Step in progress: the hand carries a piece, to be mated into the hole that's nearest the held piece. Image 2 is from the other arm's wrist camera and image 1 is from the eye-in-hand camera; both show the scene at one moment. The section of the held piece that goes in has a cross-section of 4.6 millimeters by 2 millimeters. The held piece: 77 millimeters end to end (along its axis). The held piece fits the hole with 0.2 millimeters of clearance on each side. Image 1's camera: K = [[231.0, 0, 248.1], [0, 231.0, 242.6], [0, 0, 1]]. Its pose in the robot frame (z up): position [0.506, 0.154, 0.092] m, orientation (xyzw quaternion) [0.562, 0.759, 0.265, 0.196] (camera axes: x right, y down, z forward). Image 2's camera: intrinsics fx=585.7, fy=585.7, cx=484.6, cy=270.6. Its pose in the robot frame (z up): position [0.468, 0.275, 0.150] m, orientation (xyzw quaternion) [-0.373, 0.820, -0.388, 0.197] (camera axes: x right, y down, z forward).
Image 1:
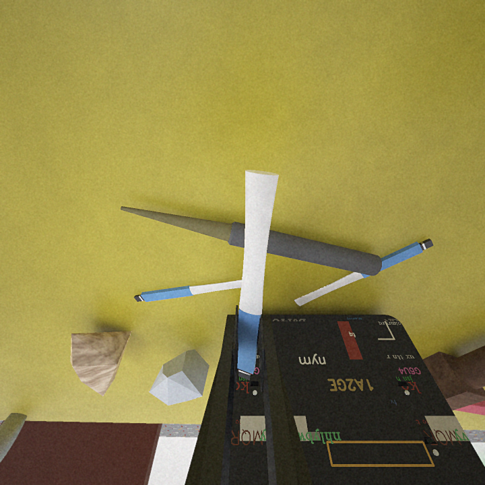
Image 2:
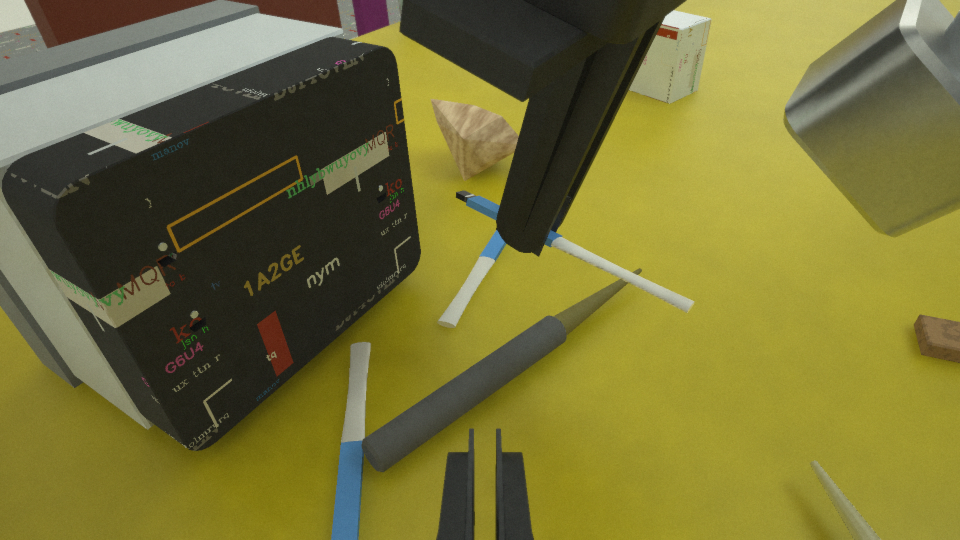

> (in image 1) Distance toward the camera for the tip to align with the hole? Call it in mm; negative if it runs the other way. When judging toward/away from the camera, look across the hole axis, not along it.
-8.4

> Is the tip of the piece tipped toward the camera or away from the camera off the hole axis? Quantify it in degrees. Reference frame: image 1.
7.2 deg toward

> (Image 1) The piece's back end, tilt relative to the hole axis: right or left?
right

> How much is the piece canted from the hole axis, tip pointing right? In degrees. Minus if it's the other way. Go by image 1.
-3.0

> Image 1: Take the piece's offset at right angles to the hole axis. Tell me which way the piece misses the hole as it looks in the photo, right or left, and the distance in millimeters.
Left, 4.3 millimeters

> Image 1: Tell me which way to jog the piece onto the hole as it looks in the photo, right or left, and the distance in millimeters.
Right, 4.3 millimeters

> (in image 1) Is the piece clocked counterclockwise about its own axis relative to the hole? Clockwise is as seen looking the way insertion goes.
no

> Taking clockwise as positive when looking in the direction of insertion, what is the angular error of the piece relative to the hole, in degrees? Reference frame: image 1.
19.1°
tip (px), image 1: (244, 375)
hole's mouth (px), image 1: (254, 383)
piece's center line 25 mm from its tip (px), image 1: (248, 333)
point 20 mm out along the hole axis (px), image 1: (255, 365)
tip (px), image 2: (459, 193)
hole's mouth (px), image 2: (381, 198)
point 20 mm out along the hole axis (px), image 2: (428, 214)
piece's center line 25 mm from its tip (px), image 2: (525, 226)
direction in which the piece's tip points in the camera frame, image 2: [-0.81, -0.44, 0.40]
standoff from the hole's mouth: 29.9 mm
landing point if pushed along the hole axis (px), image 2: (386, 171)
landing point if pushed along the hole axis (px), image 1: (245, 403)

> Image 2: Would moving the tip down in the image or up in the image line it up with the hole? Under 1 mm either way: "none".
down
